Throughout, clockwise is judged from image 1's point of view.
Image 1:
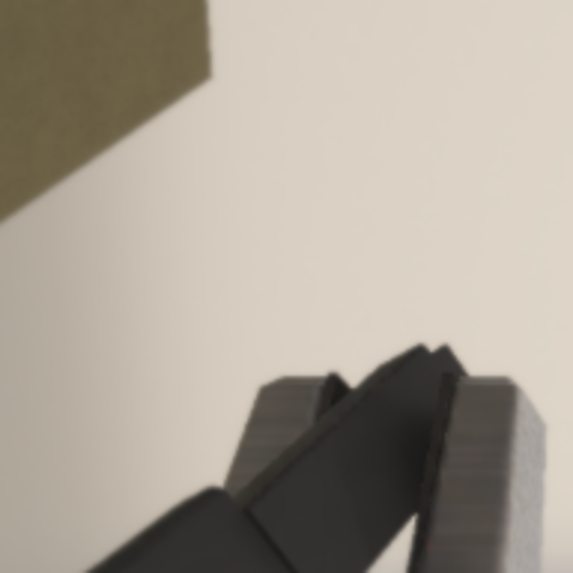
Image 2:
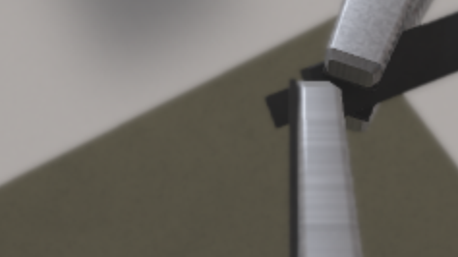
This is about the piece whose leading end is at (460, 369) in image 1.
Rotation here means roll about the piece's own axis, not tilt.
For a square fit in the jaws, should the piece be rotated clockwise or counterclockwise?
Clockwise
